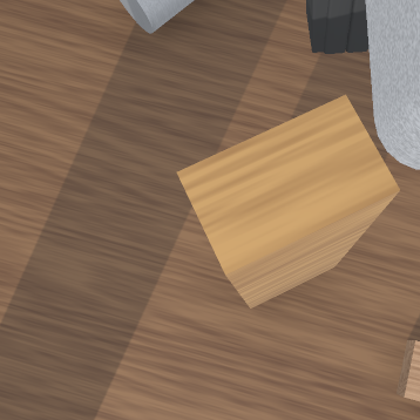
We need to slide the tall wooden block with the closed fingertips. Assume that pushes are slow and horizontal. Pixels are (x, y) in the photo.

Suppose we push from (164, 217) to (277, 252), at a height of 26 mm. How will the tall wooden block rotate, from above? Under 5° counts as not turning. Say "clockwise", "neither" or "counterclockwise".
counterclockwise
